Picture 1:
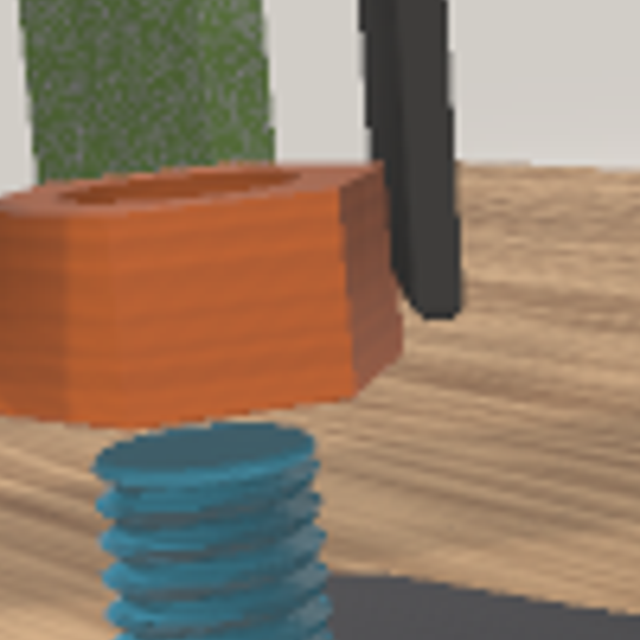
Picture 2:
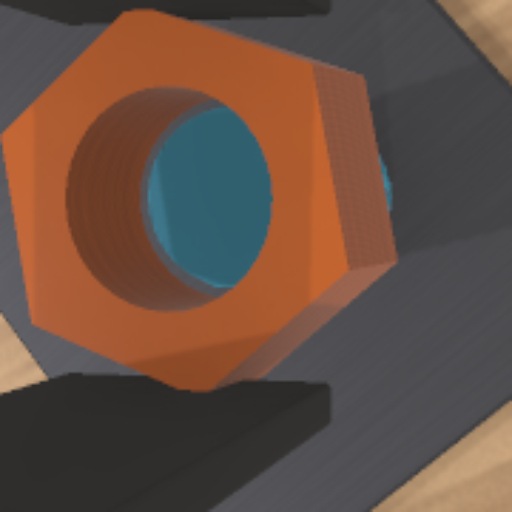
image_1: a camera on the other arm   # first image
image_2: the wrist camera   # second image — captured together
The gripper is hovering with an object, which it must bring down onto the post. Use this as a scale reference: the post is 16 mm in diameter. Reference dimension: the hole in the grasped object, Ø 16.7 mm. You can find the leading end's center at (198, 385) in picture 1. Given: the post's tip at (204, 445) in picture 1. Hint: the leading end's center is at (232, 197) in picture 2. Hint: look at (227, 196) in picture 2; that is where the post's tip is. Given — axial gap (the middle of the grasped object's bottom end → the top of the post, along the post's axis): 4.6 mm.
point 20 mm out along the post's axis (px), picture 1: (178, 157)
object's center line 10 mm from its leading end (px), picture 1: (184, 239)
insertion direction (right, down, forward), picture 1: [0.08, 0.99, 0.13]
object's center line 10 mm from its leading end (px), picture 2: (184, 198)
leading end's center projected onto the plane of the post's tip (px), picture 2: (252, 197)
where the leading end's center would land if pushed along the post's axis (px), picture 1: (204, 451)
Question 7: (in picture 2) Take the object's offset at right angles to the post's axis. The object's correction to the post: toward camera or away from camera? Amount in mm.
Away from camera, 2.2 mm.
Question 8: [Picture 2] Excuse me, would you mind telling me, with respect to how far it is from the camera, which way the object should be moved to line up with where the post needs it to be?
Farther from the camera
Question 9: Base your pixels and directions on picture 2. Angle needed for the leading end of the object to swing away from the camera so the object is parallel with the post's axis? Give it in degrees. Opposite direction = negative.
0
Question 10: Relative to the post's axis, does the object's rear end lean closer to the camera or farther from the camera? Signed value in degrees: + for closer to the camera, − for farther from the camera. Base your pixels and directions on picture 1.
0
